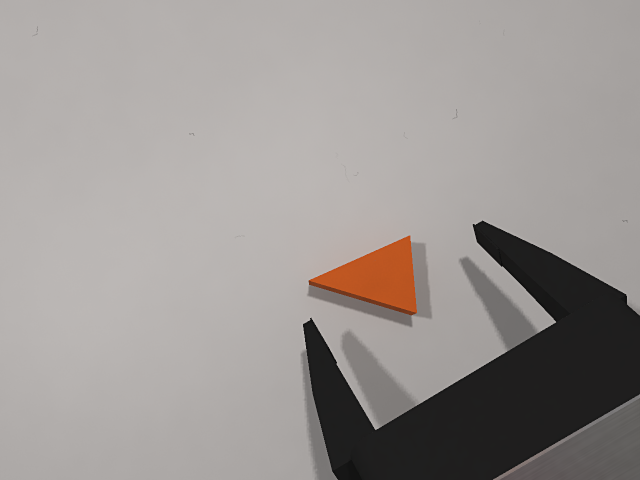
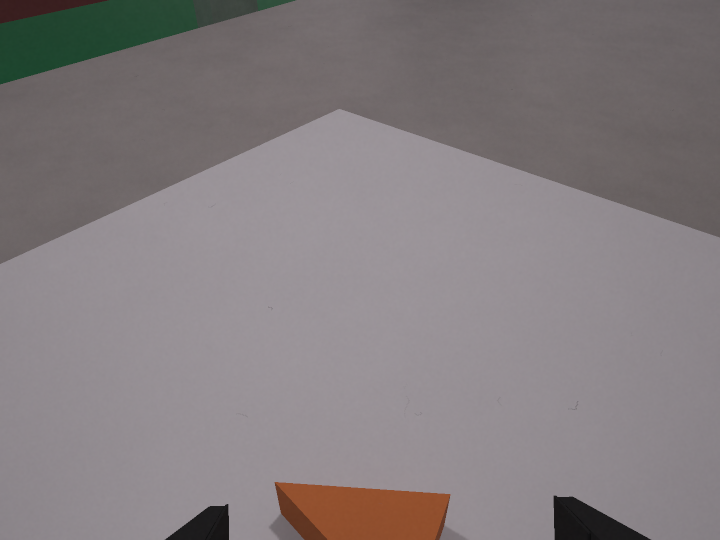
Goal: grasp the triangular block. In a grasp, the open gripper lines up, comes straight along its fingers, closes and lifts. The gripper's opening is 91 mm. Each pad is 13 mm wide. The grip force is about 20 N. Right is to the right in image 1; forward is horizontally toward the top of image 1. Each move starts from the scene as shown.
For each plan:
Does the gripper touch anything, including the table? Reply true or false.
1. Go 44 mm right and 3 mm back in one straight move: false
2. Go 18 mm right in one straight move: false
